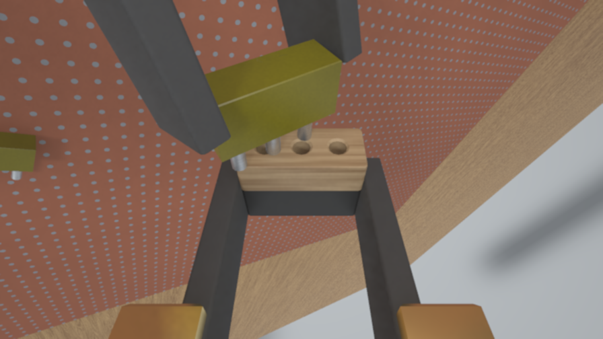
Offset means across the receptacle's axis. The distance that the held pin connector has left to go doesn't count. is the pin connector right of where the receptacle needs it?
no

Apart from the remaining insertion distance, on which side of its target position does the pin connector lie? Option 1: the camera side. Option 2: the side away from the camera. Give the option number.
1

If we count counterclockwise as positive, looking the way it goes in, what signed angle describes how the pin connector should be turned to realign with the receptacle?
-33°

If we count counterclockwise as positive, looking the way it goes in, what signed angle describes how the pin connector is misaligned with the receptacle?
33°

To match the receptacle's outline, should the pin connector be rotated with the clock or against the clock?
with

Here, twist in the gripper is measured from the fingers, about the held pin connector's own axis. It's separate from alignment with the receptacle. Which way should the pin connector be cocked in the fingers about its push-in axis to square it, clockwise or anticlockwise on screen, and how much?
anticlockwise, 13°

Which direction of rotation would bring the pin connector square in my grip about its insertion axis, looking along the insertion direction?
Counterclockwise
